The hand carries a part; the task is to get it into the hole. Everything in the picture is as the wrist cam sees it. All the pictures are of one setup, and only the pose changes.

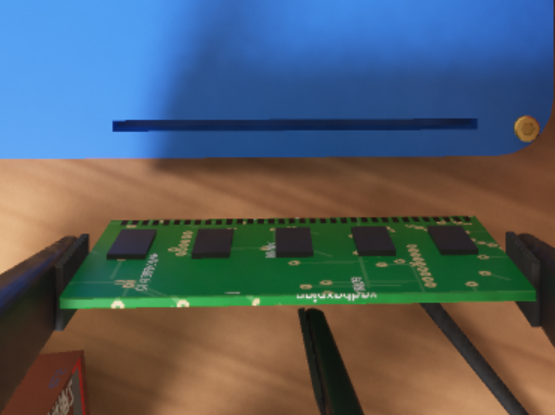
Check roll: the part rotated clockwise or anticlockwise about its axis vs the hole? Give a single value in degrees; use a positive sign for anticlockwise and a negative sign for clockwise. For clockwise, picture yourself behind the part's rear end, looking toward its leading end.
0
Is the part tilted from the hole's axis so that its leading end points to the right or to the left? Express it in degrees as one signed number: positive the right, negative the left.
-1
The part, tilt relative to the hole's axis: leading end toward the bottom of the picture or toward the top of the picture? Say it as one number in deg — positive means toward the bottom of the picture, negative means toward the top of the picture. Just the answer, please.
0
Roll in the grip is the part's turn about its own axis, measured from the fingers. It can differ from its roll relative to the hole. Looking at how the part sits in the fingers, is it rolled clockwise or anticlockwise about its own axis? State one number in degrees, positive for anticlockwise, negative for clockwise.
0
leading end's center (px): (294, 221)

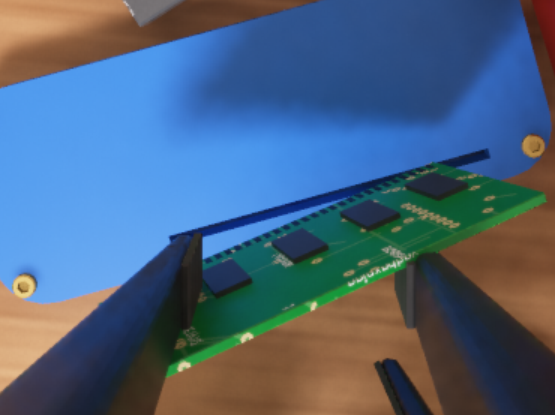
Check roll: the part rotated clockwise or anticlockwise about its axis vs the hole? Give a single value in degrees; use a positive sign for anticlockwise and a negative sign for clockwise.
3
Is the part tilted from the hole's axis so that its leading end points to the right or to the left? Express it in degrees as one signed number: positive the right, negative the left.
-17
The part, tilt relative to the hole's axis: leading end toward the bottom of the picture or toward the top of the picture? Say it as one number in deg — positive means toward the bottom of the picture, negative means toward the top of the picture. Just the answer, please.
4
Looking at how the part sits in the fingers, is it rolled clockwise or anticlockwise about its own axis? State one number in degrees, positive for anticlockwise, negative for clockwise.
19
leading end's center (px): (277, 231)

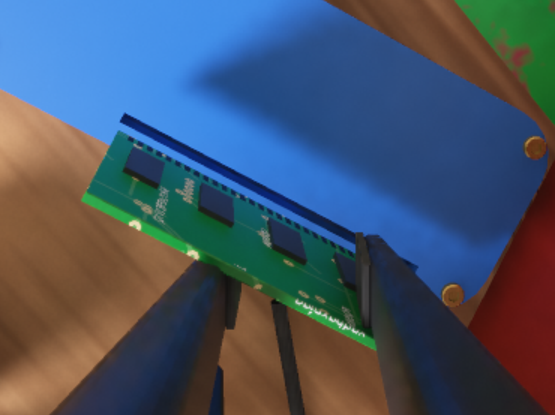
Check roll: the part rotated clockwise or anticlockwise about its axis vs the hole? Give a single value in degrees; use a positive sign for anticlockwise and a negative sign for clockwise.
0
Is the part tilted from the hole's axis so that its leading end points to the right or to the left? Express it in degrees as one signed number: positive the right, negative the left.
0
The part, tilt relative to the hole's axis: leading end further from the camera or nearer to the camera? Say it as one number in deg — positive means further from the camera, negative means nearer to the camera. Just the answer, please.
0
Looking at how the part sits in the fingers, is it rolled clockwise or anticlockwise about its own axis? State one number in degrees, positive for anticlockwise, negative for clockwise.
-29
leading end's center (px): (278, 217)

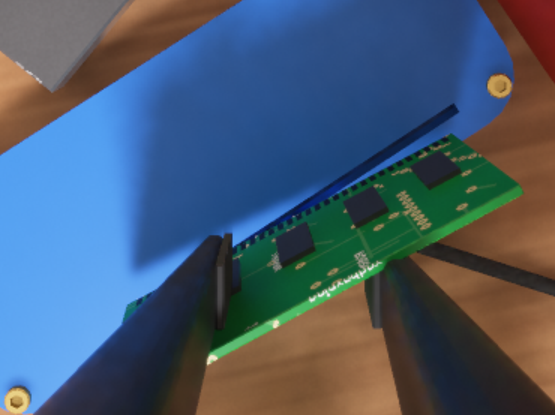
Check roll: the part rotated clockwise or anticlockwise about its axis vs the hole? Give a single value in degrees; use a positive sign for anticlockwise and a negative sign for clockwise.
-6
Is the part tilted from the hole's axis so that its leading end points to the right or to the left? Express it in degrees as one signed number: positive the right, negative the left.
-3
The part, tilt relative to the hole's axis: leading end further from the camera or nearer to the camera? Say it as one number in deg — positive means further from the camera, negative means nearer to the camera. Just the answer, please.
-1
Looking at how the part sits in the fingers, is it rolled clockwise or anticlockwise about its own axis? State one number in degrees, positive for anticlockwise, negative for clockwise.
27
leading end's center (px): (293, 220)

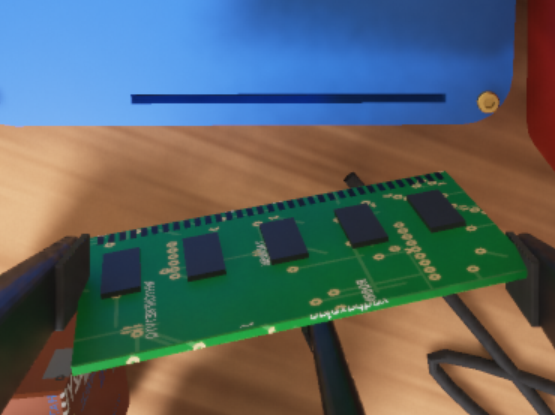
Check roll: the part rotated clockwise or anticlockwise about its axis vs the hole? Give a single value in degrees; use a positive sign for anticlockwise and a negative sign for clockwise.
6
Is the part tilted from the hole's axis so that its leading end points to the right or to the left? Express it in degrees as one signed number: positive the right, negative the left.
-10
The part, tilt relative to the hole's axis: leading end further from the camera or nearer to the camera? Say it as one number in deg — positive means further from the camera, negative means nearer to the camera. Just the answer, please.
1
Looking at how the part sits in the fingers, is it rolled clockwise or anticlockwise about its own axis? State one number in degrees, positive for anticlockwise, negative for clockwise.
6
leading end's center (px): (272, 206)

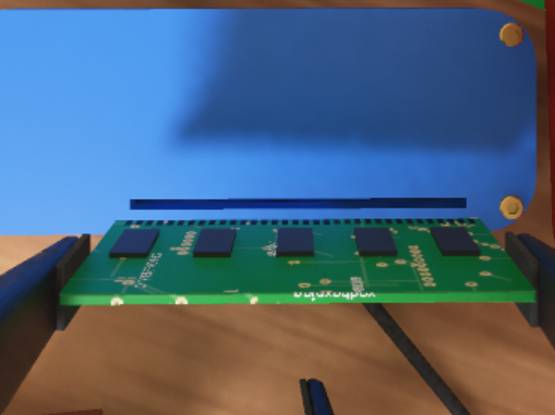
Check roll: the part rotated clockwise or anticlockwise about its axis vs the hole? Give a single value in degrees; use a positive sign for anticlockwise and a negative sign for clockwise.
0
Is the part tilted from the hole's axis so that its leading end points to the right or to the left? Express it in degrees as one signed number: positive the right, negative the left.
0
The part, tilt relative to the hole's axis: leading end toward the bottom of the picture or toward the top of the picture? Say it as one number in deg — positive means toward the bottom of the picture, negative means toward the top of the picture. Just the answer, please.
0
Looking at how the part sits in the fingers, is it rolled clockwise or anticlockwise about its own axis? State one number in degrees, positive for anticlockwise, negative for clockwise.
0
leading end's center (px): (298, 223)

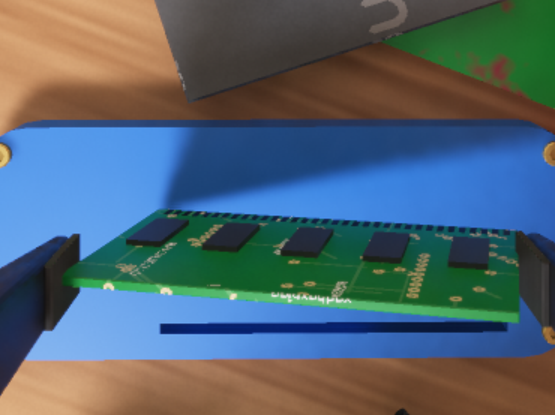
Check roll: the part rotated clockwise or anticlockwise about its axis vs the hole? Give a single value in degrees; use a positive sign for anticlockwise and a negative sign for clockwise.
0
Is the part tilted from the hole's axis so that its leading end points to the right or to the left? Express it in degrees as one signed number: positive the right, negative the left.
13
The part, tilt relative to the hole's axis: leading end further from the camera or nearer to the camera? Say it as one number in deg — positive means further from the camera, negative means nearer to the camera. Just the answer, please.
2
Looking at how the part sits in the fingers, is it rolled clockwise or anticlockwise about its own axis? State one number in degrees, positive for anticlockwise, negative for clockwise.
0
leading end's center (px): (330, 222)

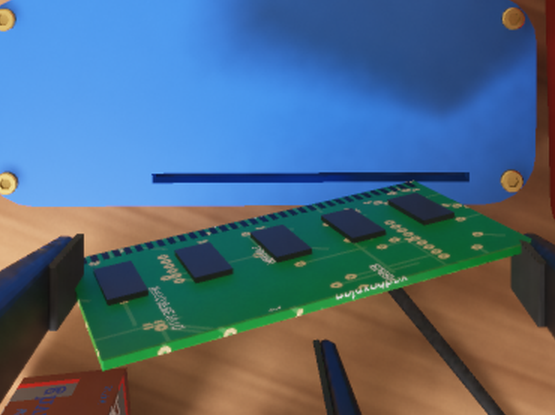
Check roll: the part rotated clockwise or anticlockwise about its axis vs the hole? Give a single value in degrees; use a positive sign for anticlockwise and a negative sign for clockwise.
6
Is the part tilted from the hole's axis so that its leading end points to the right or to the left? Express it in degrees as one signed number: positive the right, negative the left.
-21
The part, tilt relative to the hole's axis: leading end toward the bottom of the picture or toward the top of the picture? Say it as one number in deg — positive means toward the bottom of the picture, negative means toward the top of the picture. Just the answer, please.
0
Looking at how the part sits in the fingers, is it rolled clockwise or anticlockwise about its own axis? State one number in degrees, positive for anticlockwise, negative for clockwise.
6
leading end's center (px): (253, 221)
